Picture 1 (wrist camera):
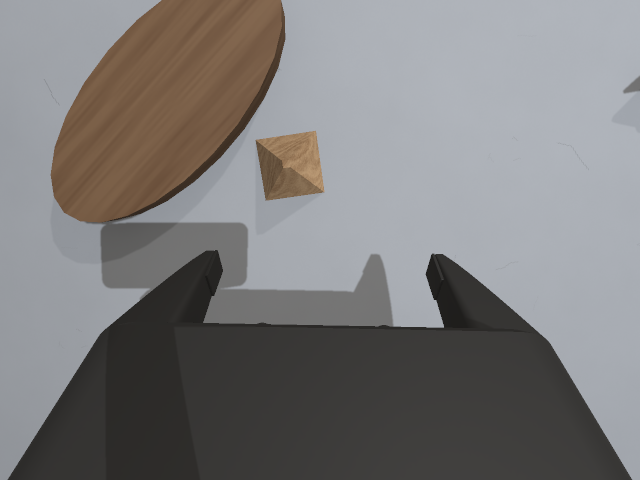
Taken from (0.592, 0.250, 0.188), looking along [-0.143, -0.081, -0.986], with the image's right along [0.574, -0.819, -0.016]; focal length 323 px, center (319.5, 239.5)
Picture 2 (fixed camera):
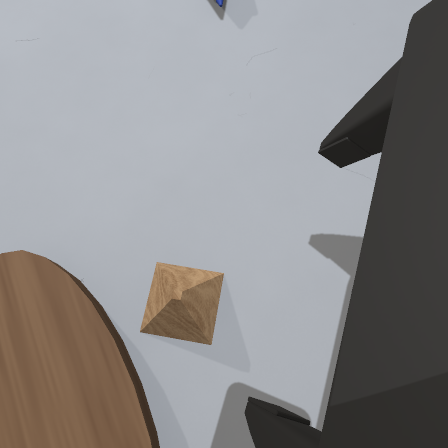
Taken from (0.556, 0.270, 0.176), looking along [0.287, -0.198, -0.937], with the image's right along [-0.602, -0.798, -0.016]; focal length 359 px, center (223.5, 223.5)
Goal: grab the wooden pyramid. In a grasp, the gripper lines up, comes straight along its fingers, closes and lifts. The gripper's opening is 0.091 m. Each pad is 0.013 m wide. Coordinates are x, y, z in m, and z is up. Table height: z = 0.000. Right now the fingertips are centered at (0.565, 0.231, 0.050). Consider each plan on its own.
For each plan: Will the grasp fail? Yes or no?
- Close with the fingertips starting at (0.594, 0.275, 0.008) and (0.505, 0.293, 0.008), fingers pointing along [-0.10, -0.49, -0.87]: Yes
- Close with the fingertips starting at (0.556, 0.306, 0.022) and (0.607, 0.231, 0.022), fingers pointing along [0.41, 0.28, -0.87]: Yes
